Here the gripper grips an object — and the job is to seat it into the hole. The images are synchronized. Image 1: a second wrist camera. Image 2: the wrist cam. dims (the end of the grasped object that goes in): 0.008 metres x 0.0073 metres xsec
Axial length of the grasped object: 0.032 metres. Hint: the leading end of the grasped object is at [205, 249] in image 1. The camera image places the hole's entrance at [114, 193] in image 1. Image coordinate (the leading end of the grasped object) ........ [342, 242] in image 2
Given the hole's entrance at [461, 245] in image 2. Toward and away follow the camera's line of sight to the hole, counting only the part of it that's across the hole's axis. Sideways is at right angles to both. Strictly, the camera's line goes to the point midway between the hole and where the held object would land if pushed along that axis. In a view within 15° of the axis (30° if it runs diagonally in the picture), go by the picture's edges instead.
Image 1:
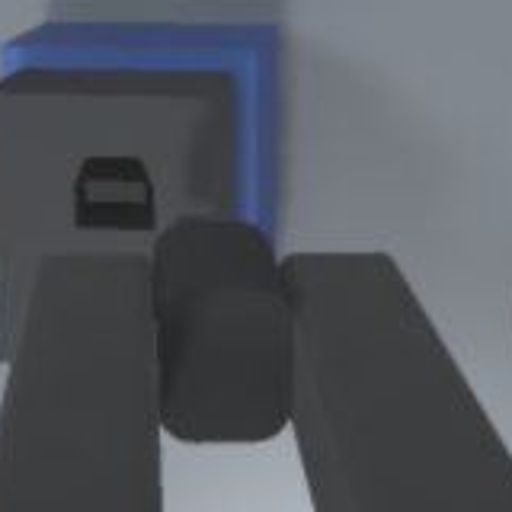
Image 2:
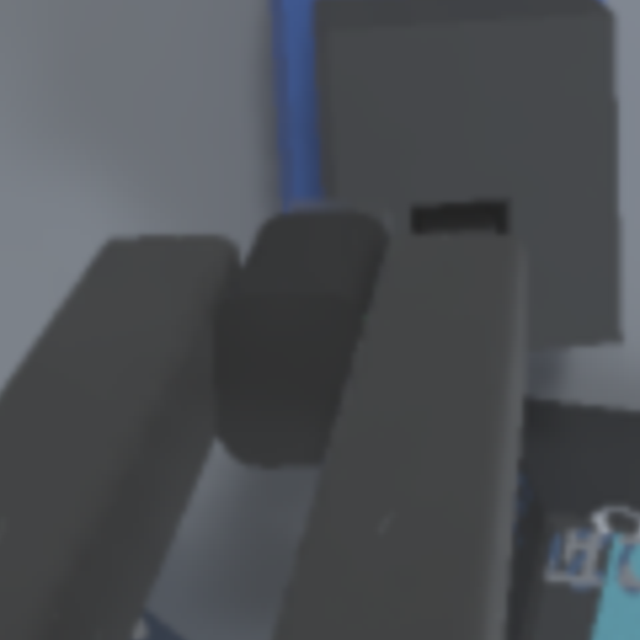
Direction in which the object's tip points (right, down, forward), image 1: [-0.07, -0.32, 0.94]
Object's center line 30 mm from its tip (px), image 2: [296, 370]
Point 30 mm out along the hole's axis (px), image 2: [521, 359]
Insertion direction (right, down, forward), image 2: [-0.24, -0.22, 0.94]
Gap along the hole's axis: 7.5 mm
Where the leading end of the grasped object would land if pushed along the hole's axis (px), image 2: [333, 217]
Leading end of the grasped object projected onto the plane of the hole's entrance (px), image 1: [217, 228]
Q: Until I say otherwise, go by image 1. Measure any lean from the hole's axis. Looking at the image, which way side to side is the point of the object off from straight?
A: Left
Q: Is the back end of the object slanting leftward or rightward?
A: It slants rightward.
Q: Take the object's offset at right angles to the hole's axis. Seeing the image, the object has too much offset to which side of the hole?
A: The right
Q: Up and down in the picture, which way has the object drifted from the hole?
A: Down
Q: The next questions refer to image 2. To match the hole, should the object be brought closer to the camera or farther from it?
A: Farther
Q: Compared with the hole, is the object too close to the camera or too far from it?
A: Too close
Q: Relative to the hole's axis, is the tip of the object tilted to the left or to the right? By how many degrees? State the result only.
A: Right, 11°
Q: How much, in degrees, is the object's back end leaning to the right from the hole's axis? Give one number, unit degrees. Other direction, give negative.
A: -11
